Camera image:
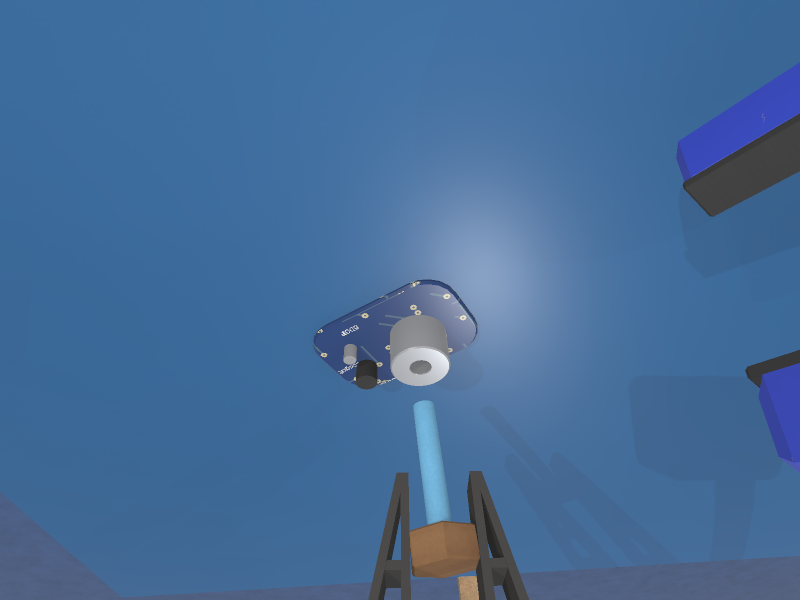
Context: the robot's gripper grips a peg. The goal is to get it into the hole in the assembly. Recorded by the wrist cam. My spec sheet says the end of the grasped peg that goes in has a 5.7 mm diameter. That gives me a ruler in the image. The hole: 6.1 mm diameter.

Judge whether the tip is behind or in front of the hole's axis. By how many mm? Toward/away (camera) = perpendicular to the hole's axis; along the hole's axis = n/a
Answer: 1.3 mm behind
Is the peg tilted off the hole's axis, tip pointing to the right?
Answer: No
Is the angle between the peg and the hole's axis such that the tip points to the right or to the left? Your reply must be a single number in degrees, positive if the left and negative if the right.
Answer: 2.8
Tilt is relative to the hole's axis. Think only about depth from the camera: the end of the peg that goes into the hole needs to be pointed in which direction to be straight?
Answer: Away from the camera
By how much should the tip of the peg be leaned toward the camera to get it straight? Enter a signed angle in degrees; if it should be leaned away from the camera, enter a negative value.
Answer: -6.8°
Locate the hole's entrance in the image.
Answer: (420,367)
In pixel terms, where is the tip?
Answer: (423,405)
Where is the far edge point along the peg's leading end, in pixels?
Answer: (423,411)
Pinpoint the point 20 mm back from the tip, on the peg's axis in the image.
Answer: (433,478)
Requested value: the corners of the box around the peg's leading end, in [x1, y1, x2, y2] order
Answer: [413, 400, 433, 411]
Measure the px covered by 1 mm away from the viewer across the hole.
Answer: 2.3
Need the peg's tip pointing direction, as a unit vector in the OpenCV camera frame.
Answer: [-0.10, -0.73, 0.67]
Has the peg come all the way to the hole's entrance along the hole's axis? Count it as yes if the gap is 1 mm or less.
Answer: No
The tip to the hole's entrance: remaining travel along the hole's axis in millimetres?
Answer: 12.3 mm
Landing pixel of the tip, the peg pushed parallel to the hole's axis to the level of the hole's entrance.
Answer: (420,370)
